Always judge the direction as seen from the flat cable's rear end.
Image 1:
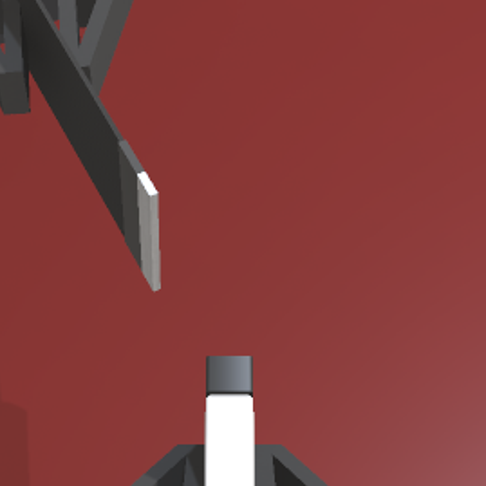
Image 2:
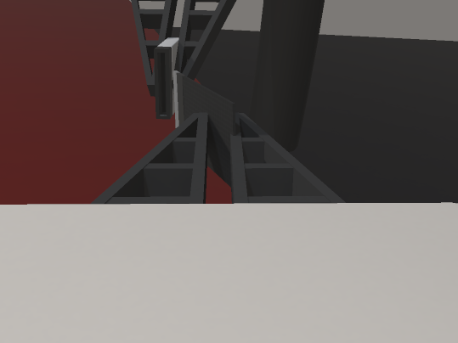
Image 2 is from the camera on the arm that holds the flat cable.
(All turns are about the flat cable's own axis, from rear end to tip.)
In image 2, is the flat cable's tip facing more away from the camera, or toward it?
away
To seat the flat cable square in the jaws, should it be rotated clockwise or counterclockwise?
clockwise
